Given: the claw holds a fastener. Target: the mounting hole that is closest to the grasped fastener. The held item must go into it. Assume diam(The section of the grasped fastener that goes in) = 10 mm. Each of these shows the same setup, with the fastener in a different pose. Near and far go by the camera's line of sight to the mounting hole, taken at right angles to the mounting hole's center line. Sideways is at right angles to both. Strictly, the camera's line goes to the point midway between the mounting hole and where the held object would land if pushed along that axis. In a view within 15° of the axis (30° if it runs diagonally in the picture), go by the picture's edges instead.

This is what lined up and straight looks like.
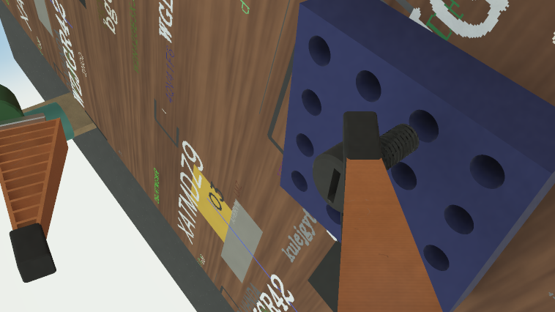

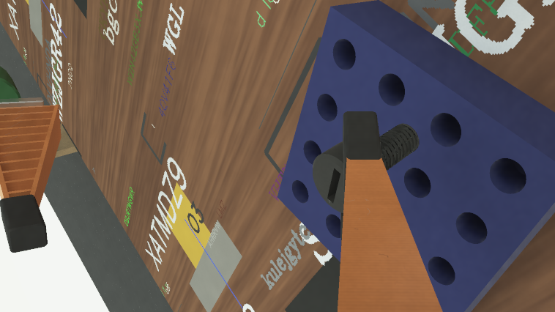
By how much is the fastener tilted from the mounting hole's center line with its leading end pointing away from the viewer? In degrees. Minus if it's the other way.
-6.9
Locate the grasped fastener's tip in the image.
[407, 137]
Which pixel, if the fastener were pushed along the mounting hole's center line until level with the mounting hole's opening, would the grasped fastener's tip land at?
[435, 124]

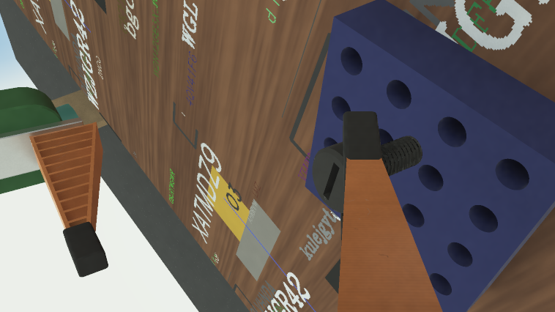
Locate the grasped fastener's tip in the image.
[411, 150]
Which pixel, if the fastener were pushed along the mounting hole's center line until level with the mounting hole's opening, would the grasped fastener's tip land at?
[454, 120]

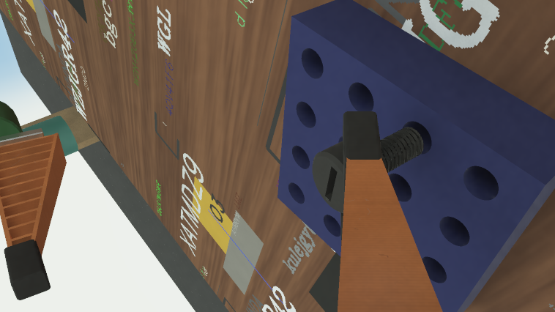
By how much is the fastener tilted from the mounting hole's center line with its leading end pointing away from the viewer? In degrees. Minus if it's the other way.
-3.1
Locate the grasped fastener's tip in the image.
[412, 141]
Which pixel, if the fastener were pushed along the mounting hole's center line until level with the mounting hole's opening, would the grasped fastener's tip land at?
[421, 134]
